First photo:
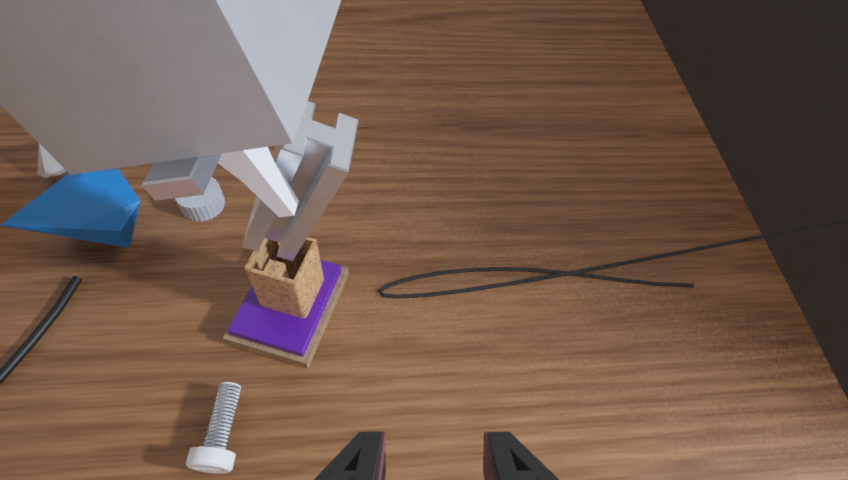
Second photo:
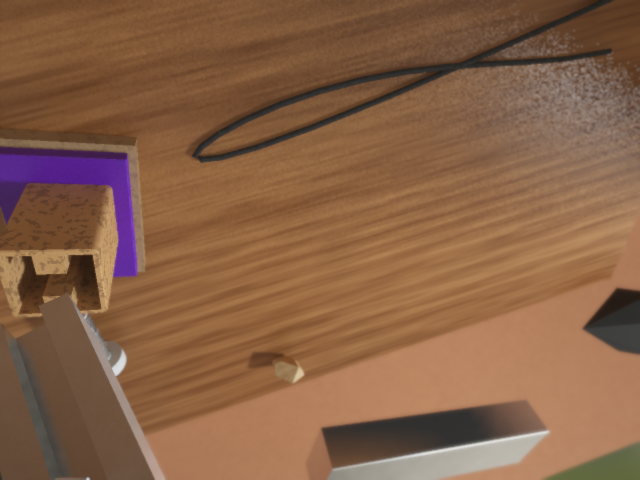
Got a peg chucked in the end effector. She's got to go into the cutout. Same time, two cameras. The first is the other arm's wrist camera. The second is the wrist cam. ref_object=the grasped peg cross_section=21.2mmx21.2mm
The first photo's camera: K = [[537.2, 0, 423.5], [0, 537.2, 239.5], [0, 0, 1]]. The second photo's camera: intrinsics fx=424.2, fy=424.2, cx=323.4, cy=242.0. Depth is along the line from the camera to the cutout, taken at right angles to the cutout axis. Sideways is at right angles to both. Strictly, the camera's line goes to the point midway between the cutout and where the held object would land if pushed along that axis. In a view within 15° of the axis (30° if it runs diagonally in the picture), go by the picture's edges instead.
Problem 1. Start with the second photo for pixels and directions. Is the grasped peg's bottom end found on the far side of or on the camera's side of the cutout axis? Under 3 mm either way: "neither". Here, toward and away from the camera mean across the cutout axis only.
neither
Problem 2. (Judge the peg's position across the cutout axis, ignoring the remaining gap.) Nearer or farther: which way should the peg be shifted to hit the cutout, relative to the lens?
Nearer
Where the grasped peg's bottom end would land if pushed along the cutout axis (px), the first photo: (279, 255)
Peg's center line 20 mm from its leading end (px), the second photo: (62, 397)
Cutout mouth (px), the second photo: (54, 285)
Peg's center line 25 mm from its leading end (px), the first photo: (285, 206)
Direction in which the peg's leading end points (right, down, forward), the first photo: [-0.43, 0.40, 0.81]
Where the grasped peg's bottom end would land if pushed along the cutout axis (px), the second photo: (54, 287)
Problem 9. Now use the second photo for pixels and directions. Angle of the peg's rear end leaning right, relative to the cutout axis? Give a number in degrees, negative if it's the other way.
+22.7
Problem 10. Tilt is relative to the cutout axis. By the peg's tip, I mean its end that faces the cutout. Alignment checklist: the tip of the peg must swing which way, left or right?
right
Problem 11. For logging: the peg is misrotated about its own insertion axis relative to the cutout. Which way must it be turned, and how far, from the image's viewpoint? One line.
clockwise 12.6 degrees
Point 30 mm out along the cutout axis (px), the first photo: (269, 214)
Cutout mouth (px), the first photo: (281, 253)
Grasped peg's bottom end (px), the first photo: (272, 232)
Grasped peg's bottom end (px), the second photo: (39, 337)
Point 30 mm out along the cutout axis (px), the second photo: (27, 373)
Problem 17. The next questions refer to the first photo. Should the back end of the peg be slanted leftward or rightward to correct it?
It should be slanted leftward.
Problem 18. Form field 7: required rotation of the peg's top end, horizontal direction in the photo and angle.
Left, 17.7°
